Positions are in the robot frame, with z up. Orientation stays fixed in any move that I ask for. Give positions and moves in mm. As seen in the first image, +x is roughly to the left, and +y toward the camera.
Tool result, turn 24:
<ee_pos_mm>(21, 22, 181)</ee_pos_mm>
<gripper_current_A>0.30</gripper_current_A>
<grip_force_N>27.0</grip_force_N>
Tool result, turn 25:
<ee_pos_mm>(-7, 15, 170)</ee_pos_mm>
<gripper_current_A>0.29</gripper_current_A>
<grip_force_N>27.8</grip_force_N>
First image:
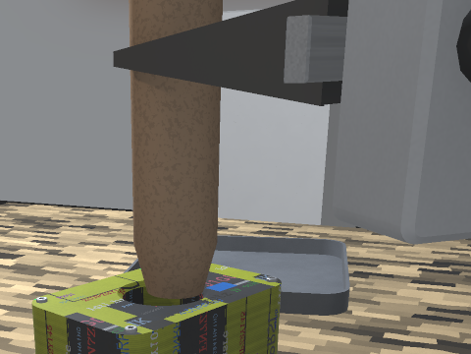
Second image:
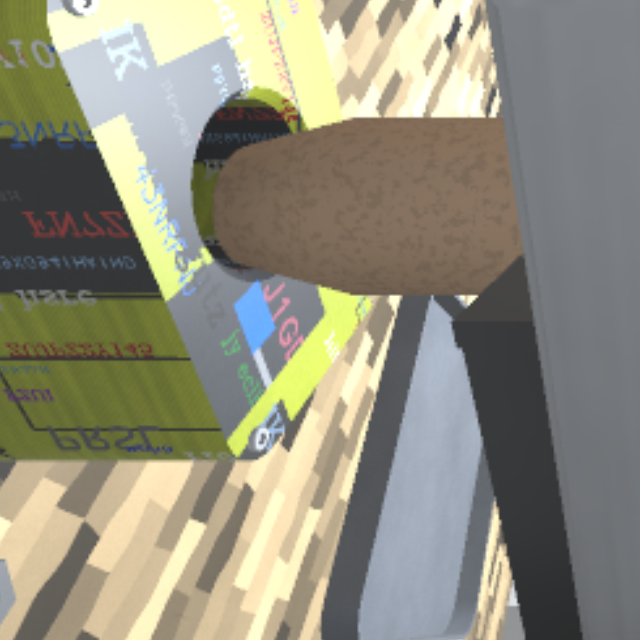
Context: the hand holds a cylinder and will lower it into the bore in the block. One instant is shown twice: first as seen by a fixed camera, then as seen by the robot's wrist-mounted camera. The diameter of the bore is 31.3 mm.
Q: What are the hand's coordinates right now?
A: (-7, 15, 170)
